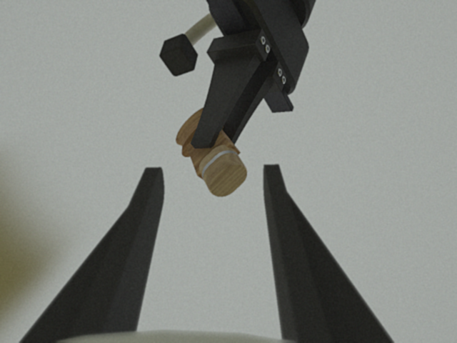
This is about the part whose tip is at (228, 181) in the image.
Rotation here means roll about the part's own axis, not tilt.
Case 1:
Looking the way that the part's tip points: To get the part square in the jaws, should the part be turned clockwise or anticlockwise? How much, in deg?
11° anticlockwise
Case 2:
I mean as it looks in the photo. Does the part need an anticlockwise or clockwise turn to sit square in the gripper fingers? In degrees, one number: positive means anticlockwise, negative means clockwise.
-11
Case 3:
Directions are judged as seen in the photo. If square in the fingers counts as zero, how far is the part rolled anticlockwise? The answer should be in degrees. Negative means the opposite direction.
11
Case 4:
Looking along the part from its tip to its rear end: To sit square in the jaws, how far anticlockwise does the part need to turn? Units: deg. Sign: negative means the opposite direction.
-11
